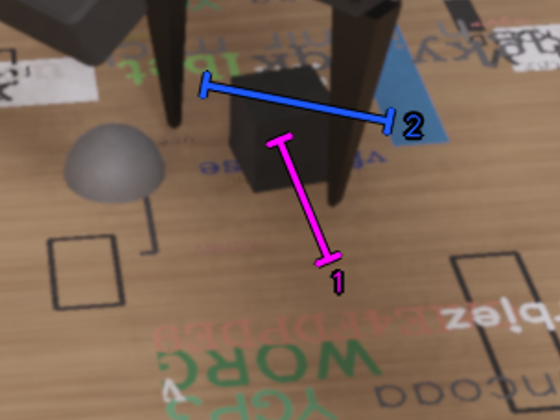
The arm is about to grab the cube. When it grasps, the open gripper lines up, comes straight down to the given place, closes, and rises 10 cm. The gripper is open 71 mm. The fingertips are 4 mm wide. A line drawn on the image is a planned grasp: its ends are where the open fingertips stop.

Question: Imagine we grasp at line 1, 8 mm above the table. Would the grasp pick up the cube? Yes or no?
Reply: No
